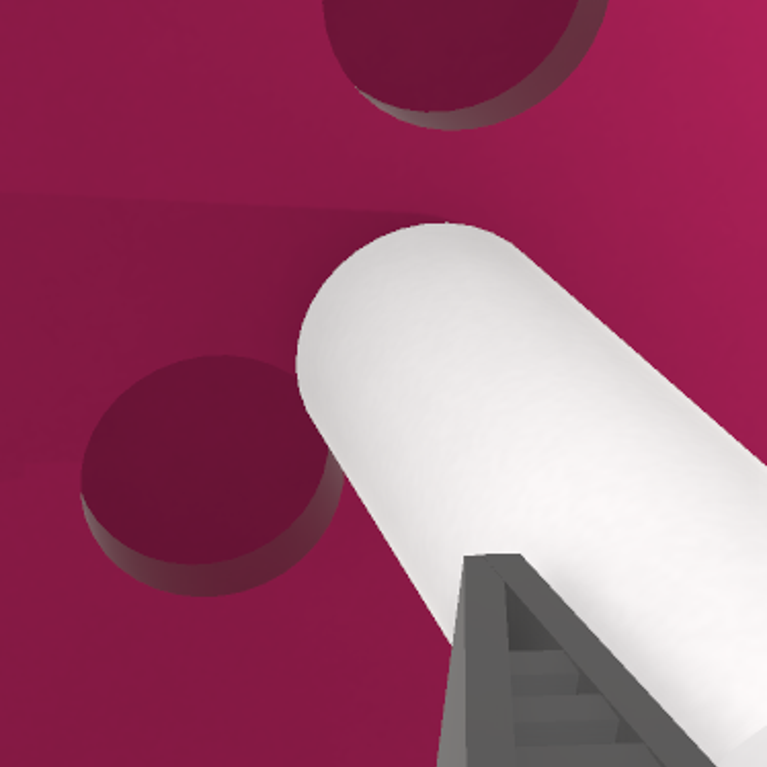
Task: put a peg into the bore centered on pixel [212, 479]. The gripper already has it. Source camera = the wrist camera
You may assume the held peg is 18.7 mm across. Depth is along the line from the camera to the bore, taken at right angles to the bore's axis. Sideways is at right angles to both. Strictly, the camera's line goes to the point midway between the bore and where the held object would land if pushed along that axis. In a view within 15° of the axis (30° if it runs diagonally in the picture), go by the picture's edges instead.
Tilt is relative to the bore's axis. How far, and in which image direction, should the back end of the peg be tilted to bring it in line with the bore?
1.6° to the left
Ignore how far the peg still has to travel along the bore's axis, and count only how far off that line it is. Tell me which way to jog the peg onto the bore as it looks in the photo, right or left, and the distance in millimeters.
Left, 17.7 millimeters
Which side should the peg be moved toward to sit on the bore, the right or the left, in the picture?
left
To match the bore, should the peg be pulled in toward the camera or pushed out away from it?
Pushed out
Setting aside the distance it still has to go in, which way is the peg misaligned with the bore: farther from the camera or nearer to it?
Nearer
